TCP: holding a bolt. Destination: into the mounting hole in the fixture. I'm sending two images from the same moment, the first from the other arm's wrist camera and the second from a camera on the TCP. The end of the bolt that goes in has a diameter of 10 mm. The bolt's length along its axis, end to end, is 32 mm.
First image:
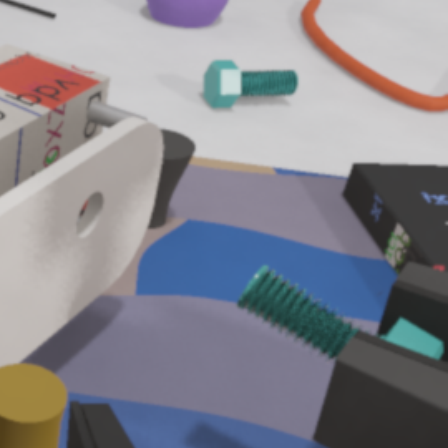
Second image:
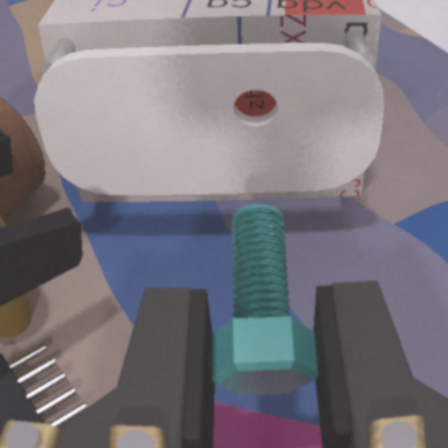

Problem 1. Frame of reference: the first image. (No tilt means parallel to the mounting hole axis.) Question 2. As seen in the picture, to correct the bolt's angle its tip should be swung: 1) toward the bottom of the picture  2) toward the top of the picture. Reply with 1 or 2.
1
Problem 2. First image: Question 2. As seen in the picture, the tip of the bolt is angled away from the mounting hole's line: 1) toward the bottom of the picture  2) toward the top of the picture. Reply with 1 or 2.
2
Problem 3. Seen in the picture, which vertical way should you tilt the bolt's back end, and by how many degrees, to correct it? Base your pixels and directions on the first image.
Up, 9°
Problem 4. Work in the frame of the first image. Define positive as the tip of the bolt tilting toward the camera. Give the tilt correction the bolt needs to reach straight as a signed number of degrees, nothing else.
-7
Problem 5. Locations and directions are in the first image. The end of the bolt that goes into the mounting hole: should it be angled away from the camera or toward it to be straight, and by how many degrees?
Away from the camera, 7°
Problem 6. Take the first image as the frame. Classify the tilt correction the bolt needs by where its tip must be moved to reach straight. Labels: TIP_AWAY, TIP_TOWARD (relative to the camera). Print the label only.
TIP_AWAY
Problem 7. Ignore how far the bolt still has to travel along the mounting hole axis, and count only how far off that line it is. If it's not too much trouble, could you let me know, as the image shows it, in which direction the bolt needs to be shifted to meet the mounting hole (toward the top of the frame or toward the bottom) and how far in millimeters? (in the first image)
Toward the top of the frame, 0.6 mm
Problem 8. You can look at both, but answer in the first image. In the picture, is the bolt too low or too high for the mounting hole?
It's too low in the picture.
